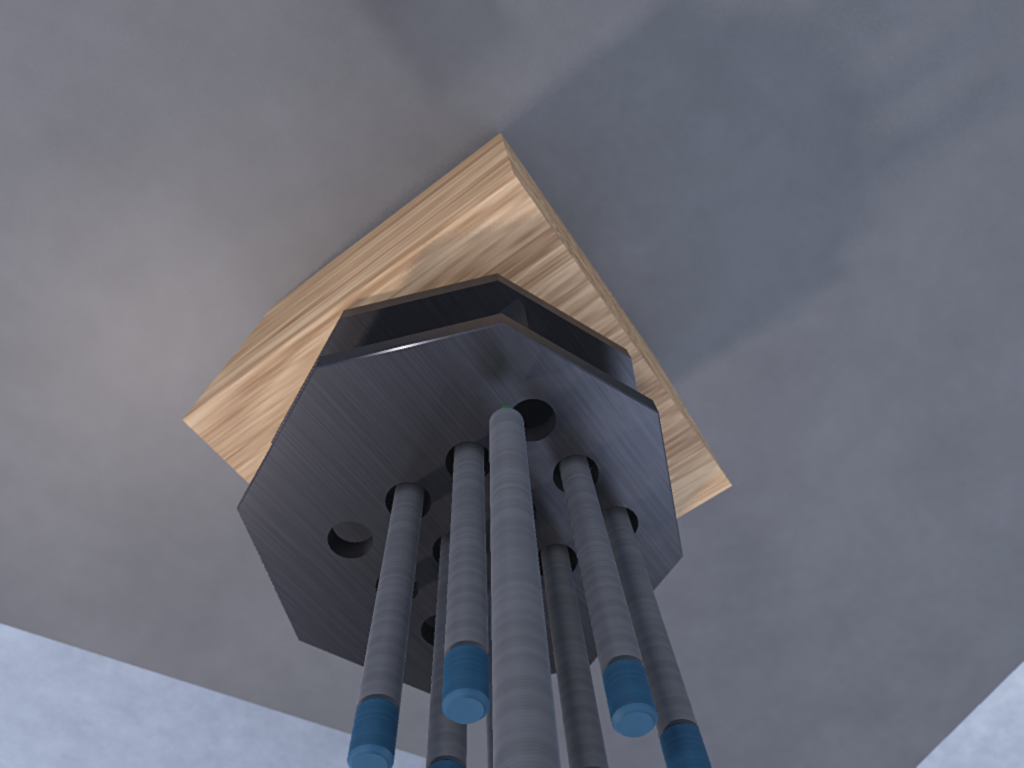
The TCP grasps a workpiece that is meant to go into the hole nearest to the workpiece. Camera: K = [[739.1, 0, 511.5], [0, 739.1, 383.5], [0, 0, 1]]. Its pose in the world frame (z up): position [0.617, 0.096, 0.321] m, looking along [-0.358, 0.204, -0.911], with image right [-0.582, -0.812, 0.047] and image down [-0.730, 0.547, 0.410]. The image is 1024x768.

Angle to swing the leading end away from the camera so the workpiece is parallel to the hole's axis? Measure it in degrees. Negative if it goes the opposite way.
-1
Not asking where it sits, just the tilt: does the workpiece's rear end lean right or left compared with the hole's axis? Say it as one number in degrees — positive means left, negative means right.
1
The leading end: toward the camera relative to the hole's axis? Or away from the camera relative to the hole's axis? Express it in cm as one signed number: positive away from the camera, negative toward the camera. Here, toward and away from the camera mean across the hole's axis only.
-0.88
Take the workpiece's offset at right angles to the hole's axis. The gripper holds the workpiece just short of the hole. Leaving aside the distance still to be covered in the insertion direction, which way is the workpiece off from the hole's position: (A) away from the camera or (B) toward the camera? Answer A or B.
B
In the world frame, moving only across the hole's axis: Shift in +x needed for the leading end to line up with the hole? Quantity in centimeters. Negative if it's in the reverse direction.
-1.07
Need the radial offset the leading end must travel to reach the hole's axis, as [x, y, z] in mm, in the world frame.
[-10.7, -1.0, 0.0]
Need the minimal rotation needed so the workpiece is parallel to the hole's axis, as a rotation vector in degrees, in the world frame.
[0, -1, 0]
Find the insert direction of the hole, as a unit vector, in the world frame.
[0.00, 0.00, -1.00]
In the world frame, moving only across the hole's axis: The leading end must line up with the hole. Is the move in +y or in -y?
-y
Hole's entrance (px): (532, 420)
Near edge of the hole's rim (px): (529, 399)
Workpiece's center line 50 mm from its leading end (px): (512, 524)
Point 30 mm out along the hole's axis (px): (542, 483)
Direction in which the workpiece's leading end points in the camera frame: [-0.03, -0.39, 0.92]
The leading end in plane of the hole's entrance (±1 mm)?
No
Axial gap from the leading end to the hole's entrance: 0.77 cm
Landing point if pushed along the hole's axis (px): (504, 392)
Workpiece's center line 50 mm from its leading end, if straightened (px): (516, 528)
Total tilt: 1°
